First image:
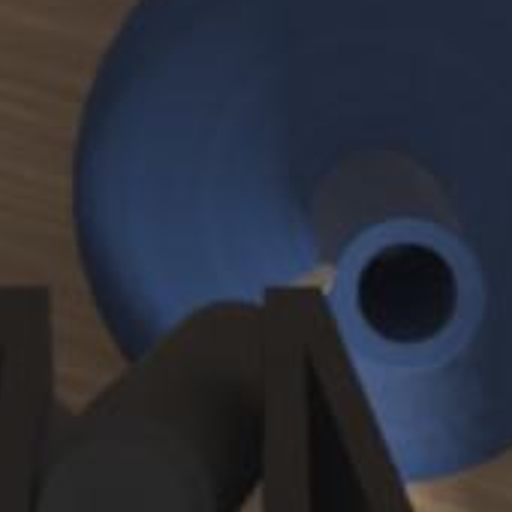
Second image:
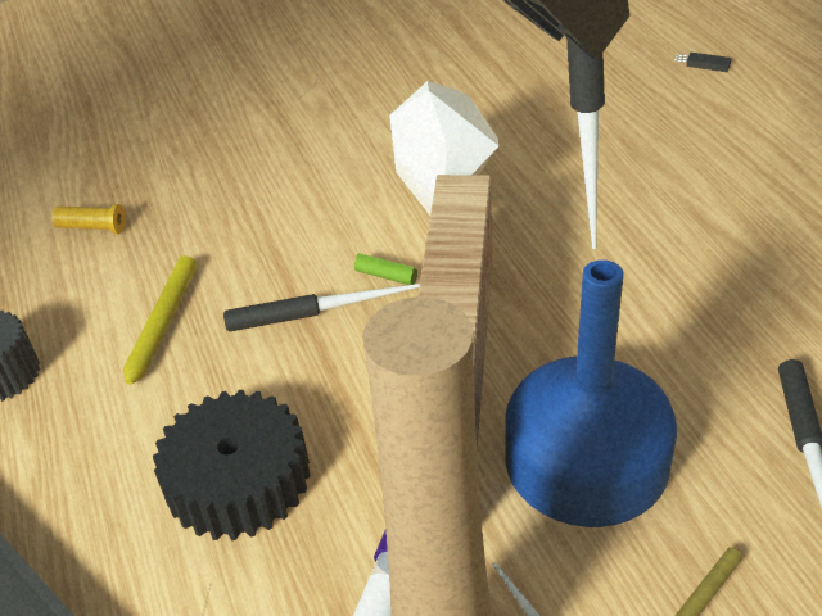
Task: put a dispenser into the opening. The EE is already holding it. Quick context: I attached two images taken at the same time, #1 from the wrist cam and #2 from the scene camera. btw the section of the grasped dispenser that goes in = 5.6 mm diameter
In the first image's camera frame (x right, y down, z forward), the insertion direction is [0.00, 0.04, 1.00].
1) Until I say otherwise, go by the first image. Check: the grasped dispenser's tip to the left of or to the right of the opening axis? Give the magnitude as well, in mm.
Left, 5.8 mm

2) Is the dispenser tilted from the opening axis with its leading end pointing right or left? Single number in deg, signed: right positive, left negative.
8

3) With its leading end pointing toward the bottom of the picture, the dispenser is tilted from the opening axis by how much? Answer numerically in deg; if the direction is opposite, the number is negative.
1

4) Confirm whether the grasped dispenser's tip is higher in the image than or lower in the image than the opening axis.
Higher
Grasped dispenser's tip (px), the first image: x=327, y=271
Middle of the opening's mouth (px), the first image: x=407, y=293
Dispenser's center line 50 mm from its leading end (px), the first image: x=220, y=394
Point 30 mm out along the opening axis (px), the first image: x=433, y=365
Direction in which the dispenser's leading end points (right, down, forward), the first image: [0.14, 0.05, 0.99]
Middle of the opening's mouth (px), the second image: x=603, y=272
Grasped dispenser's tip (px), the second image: x=594, y=248
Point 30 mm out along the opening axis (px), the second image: x=610, y=187
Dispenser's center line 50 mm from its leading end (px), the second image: x=586, y=86
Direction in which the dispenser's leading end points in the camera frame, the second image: [0.14, 0.79, 0.60]
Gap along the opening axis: 4.1 mm
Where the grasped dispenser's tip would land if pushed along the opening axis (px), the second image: x=593, y=258
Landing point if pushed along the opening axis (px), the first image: x=325, y=263
